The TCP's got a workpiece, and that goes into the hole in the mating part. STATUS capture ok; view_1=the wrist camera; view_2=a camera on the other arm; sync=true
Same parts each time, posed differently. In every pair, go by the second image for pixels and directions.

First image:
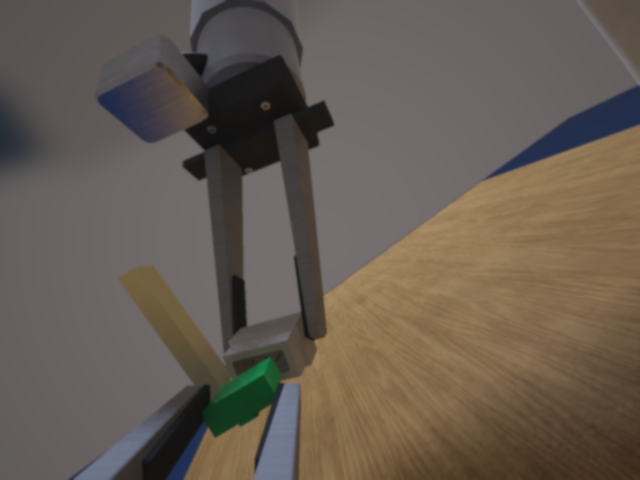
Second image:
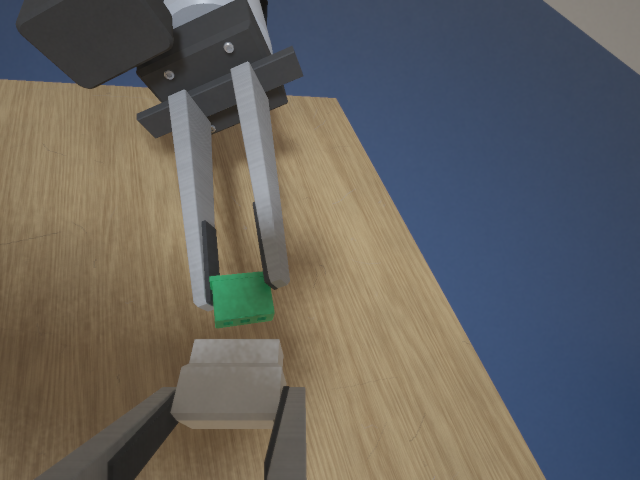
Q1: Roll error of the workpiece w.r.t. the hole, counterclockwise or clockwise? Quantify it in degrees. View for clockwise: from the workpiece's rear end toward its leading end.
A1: Counterclockwise, 12.4°

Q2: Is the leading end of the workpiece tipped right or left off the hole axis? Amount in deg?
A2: Right, 13.9°

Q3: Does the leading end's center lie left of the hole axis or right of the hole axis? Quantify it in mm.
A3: 0 mm
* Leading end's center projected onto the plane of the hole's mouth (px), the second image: (241, 346)

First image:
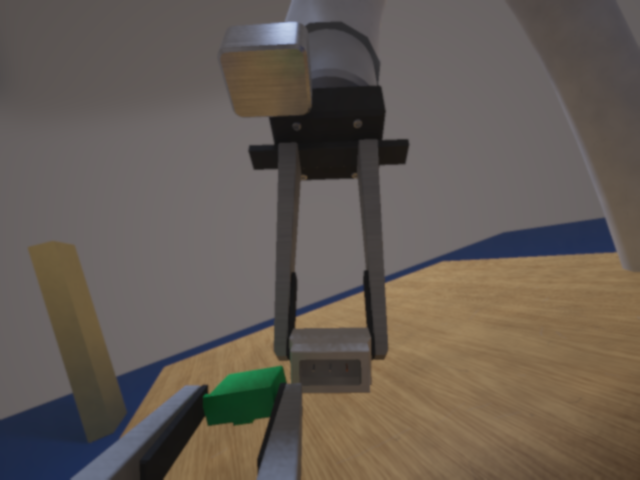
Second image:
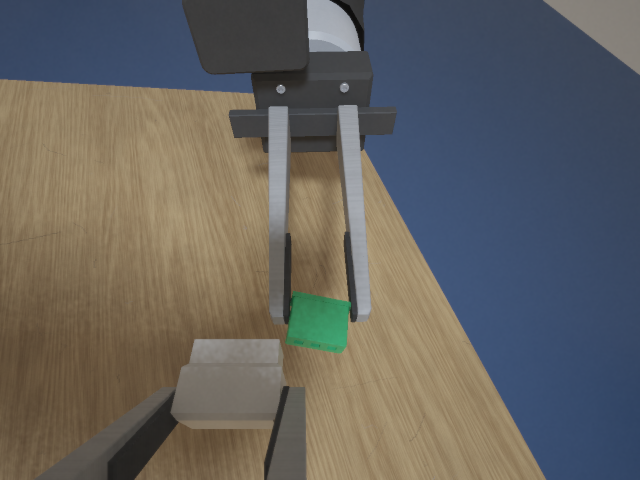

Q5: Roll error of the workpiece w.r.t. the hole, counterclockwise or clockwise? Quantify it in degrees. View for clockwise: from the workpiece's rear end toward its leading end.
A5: Counterclockwise, 11.3°

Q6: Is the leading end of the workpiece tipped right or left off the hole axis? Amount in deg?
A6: Left, 6.3°

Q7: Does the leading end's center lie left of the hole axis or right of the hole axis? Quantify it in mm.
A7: Right, 26 mm
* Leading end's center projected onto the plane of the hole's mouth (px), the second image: (315, 349)

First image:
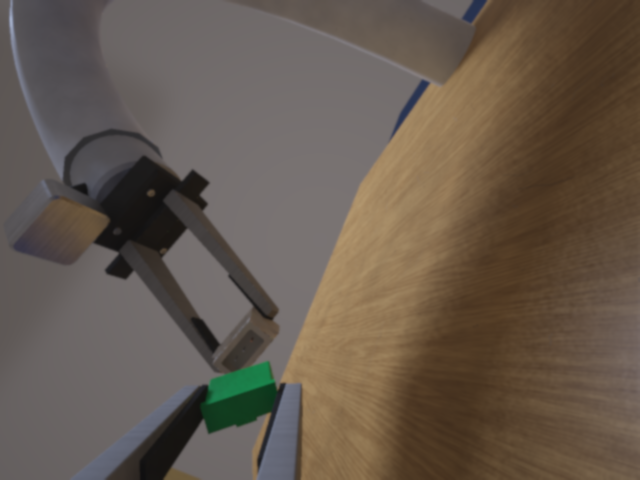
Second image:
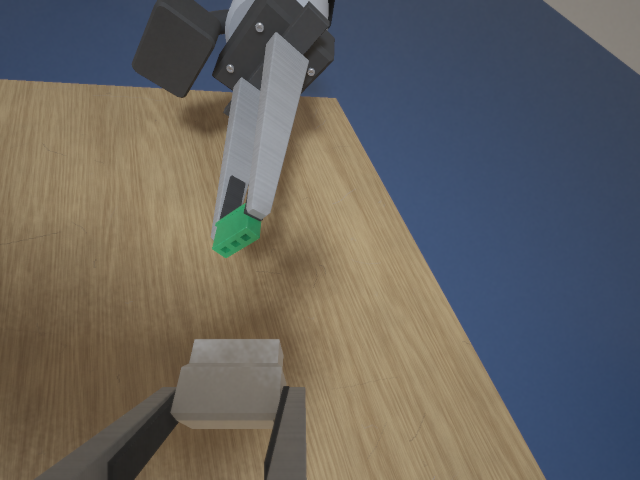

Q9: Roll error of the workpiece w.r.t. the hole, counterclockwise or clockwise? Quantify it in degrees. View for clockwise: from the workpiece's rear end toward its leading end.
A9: Clockwise, 35.7°

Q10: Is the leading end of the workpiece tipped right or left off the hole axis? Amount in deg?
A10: Right, 1.3°

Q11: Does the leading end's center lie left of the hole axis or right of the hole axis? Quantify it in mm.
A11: Left, 8 mm
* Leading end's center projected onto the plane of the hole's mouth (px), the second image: (216, 347)

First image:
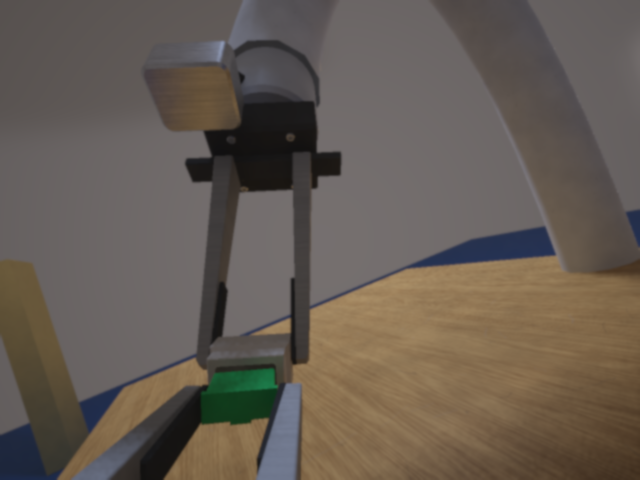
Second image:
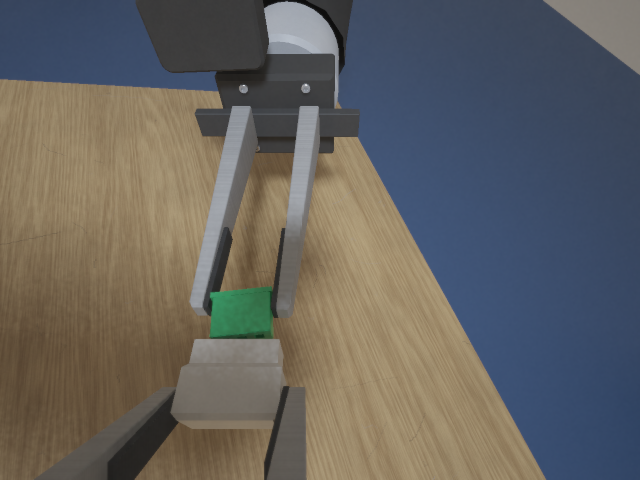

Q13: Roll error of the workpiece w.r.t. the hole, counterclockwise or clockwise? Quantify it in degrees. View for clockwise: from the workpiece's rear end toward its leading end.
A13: Clockwise, 1.3°

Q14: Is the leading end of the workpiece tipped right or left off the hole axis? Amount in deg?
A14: Right, 6.2°

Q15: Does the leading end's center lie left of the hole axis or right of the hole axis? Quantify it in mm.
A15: 0 mm
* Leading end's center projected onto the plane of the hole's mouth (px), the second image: (241, 347)

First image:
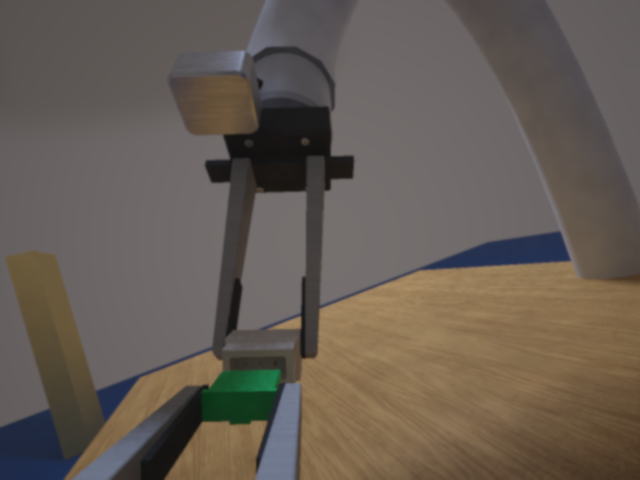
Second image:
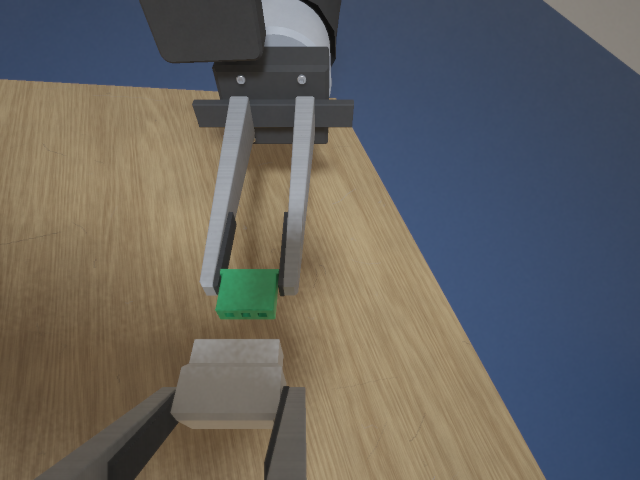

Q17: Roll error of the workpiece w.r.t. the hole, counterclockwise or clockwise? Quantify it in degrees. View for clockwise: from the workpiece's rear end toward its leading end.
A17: 0.0°

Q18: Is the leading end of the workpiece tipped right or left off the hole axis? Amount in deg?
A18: 0.0°

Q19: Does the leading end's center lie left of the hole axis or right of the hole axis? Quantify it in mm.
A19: 0 mm
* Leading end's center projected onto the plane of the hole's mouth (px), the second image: (241, 346)
